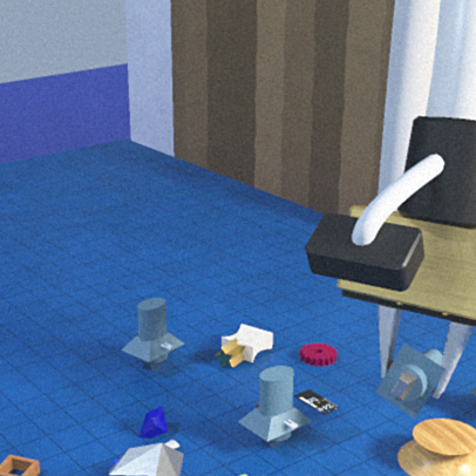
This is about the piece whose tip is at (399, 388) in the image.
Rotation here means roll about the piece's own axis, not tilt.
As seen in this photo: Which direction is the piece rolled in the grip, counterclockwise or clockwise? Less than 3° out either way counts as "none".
Clockwise
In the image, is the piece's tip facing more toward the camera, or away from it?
Toward
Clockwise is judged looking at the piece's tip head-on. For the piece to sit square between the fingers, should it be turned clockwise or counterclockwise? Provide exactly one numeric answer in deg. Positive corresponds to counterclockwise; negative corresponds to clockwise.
20
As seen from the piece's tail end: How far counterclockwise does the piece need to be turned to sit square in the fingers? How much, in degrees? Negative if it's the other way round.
-20
